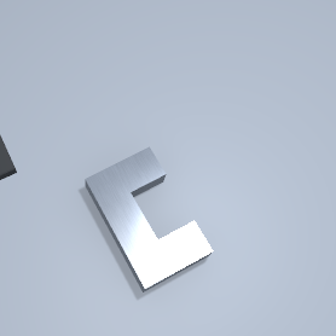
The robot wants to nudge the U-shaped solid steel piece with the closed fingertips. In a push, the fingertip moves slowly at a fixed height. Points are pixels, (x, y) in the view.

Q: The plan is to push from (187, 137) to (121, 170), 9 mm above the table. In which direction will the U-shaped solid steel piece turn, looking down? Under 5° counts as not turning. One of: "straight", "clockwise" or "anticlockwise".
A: anticlockwise
